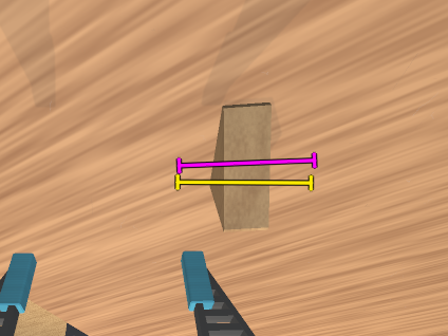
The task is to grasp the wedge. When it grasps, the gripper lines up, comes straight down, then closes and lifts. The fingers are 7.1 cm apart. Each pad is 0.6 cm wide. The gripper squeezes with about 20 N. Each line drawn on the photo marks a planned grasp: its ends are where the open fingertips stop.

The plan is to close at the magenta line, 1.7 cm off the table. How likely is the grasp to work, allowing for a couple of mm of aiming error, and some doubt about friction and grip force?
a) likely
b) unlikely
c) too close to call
a
